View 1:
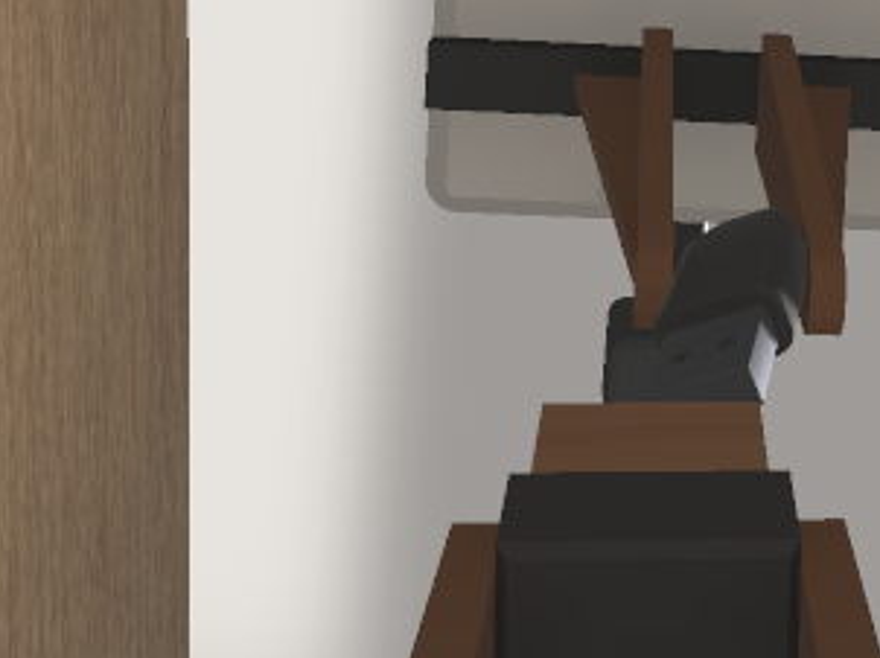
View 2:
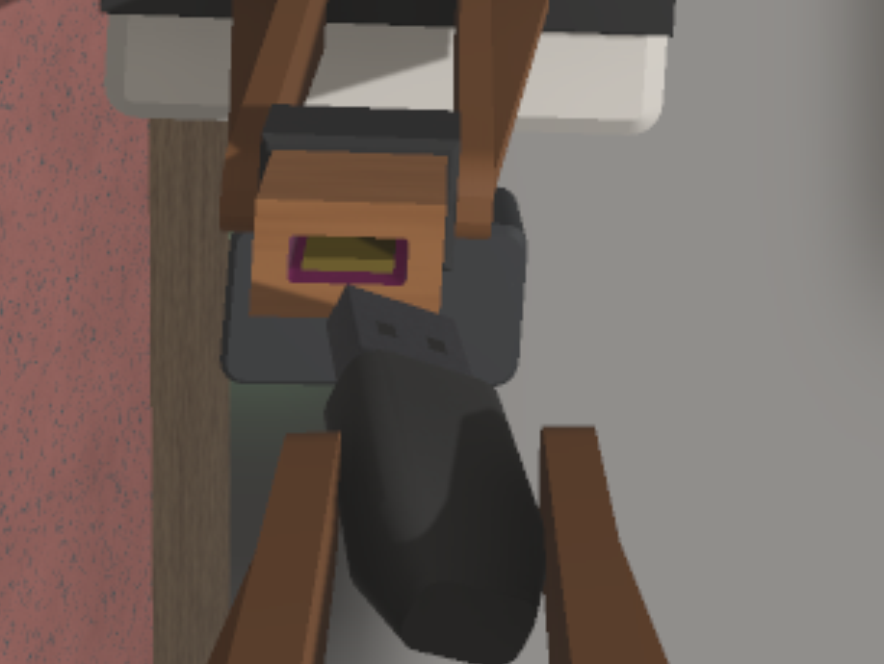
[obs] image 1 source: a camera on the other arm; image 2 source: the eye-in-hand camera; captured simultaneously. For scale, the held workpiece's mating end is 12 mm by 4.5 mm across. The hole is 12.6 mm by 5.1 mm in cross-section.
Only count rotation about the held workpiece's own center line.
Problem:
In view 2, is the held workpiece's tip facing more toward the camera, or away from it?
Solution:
Away

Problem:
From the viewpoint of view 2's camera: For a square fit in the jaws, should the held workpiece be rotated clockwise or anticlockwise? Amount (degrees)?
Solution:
27° anticlockwise
